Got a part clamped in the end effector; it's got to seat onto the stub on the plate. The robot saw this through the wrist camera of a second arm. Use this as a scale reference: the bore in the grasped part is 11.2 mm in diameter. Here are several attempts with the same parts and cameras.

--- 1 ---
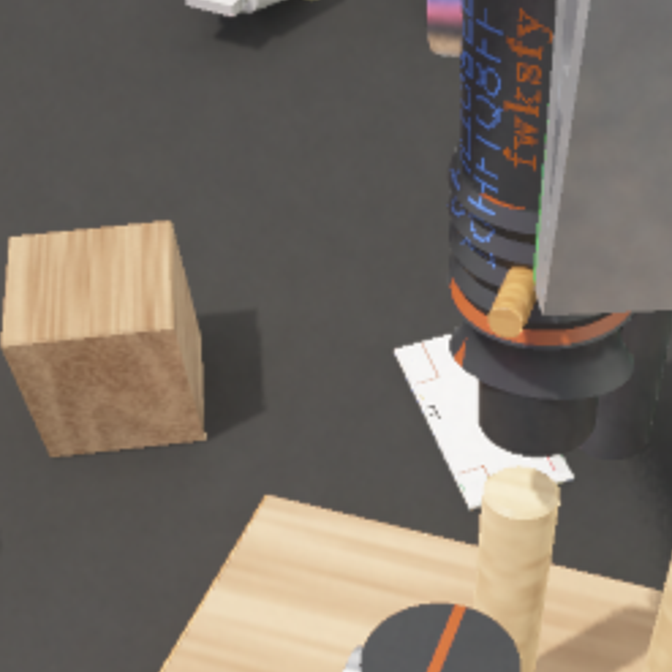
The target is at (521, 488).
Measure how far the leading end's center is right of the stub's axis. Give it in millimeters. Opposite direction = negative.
0.9

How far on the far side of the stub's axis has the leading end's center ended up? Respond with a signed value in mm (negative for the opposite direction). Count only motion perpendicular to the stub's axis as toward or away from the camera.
-4.8

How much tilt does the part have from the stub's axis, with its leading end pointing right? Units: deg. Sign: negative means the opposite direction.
2

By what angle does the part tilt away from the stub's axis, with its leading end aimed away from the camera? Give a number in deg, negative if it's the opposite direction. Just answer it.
3

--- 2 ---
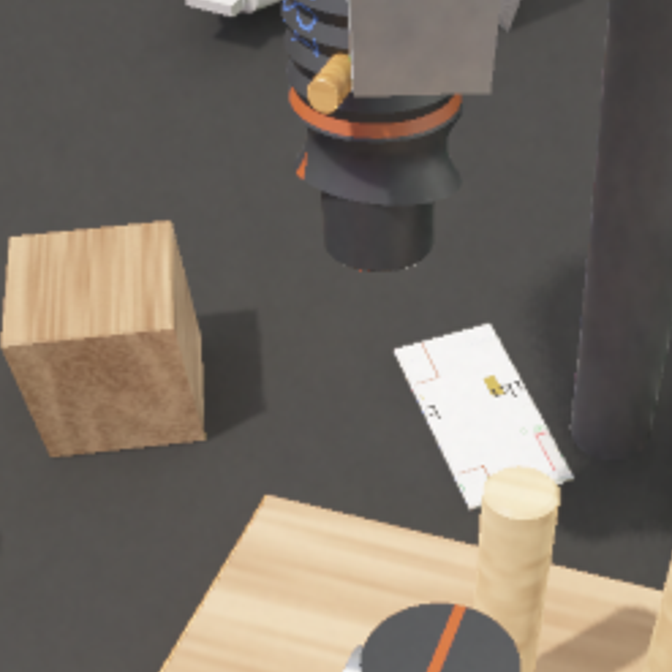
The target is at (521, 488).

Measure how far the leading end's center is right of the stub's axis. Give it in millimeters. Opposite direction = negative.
-20.8

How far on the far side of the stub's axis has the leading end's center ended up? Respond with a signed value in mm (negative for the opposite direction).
22.7

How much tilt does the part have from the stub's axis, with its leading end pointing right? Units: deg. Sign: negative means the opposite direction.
0

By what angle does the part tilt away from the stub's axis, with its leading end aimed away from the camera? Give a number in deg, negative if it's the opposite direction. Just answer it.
0

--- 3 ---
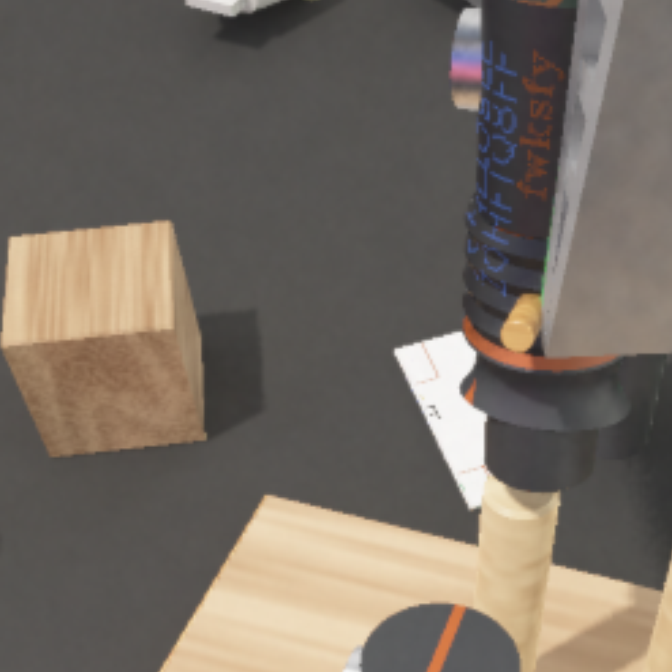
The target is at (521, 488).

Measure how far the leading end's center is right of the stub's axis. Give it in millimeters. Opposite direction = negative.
1.9

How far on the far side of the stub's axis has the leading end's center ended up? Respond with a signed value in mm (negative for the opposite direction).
-1.0

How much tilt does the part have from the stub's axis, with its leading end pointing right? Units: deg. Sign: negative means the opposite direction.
2

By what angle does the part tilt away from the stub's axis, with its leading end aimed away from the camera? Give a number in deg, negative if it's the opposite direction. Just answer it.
-7

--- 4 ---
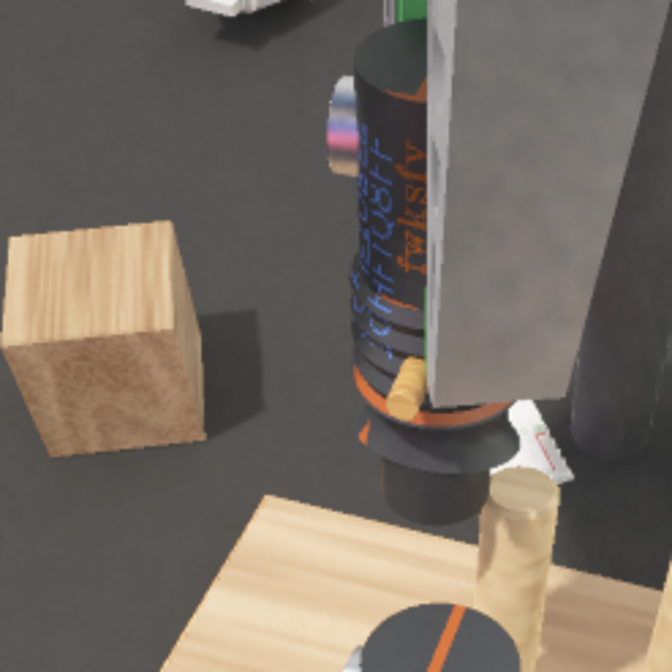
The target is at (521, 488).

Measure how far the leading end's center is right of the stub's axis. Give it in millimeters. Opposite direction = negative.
-11.8

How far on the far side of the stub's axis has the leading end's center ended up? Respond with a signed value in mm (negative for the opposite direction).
-2.1

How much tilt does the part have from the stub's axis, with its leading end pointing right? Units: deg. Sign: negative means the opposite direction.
0

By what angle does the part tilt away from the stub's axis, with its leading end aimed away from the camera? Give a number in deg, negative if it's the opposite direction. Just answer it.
0

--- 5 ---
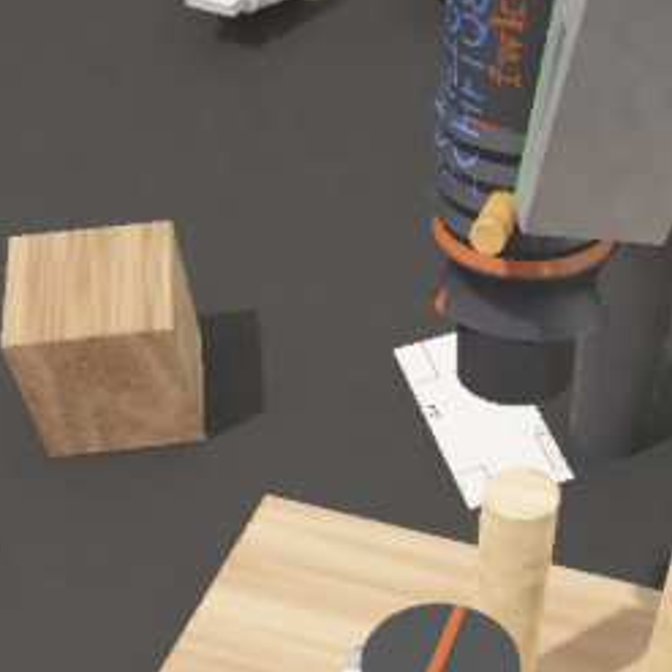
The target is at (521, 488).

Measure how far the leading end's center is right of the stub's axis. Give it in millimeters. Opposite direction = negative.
-2.6

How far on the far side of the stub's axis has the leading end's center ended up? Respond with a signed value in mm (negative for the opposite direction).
1.6

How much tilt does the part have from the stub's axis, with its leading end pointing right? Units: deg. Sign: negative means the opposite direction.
1

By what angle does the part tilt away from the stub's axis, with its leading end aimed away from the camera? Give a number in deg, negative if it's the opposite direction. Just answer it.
-2

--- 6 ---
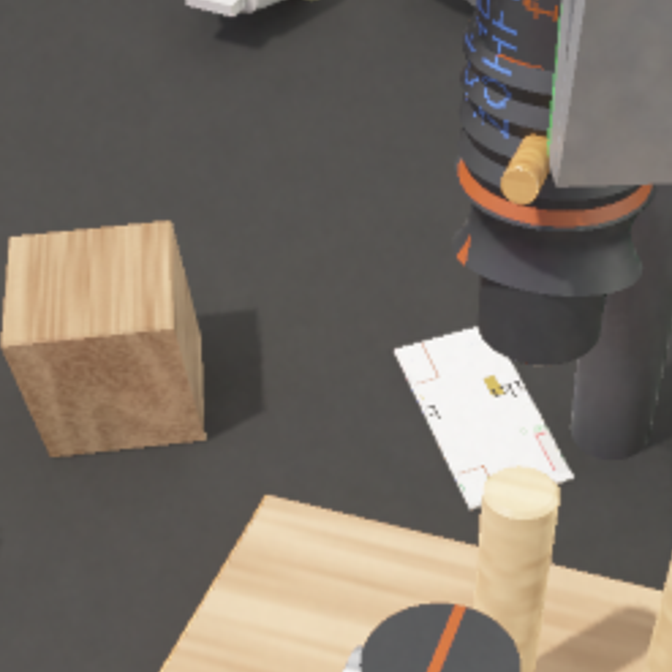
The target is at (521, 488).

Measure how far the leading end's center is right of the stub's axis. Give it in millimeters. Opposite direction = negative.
0.0

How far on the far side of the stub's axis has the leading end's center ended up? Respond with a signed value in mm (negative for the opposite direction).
0.0

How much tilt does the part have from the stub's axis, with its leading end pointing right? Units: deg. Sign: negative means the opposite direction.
0

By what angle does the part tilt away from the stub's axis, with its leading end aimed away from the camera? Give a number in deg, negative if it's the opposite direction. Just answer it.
0
